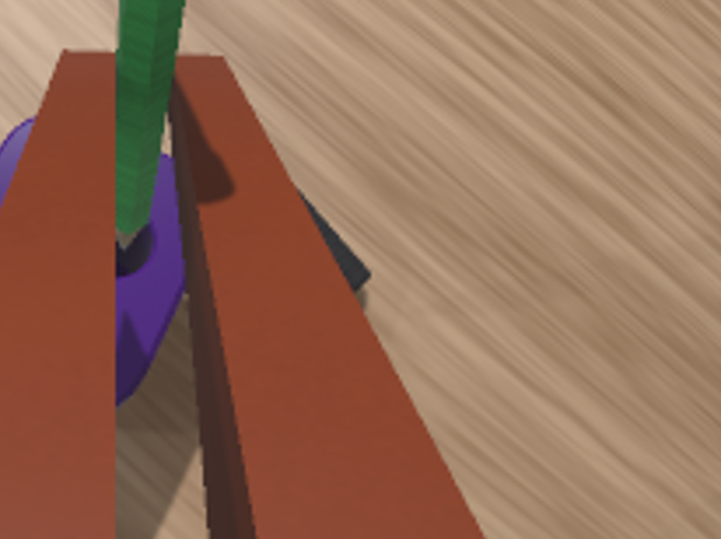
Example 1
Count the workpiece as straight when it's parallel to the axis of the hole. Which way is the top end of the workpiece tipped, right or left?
It's tipped left.

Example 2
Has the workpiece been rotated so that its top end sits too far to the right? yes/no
no

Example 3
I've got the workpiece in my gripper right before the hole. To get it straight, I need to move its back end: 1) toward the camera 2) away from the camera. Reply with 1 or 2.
1

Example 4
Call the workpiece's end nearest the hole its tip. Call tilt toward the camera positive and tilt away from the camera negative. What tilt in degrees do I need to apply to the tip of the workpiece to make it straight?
-6°

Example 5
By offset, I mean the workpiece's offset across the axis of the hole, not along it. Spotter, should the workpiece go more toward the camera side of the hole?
No

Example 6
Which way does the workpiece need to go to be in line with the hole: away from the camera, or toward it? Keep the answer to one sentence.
It needs to go away from the camera.

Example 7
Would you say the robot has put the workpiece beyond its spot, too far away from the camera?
No

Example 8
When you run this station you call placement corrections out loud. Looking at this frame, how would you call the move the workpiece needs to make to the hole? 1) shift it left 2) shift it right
1

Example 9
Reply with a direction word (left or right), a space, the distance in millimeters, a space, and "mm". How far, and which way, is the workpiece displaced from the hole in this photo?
right 1.8 mm

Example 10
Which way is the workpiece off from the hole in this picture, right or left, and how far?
Right, 1.8 mm
